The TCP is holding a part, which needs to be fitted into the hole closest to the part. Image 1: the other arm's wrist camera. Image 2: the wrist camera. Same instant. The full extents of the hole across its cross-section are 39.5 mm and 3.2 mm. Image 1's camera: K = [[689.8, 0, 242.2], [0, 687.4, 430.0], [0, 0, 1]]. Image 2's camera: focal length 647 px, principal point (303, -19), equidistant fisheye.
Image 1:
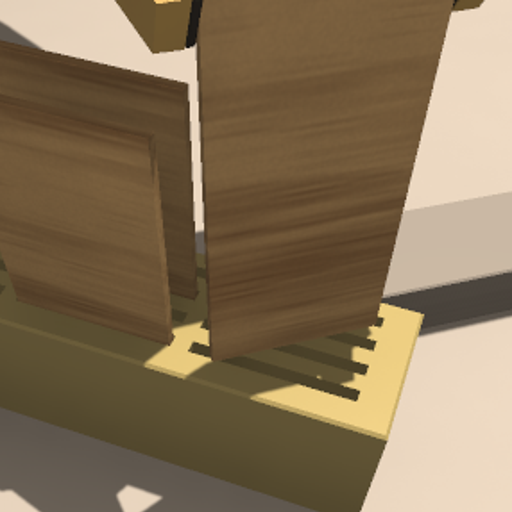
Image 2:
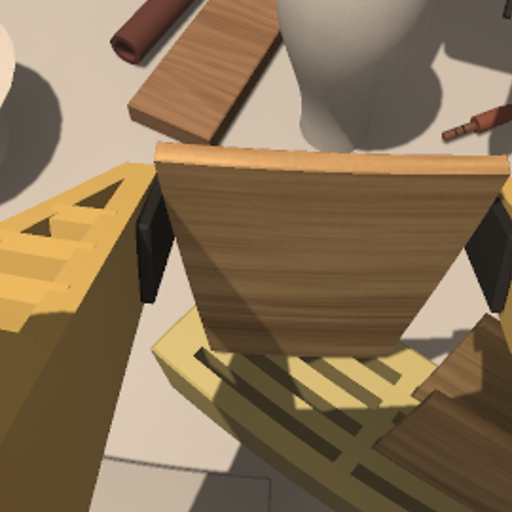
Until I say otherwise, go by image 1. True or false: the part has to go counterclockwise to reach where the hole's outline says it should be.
False.
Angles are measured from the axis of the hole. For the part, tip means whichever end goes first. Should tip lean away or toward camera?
away
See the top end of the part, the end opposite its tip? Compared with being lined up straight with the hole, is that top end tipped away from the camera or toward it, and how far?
Away from the camera, 2 degrees.
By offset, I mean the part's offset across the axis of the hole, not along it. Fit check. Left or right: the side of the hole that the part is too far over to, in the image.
Right
